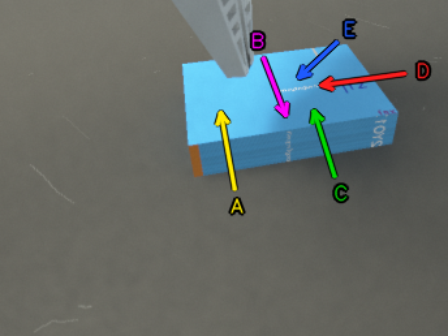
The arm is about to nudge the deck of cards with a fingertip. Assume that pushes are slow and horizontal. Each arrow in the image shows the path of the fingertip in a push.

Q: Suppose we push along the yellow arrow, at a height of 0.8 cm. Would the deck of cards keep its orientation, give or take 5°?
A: No
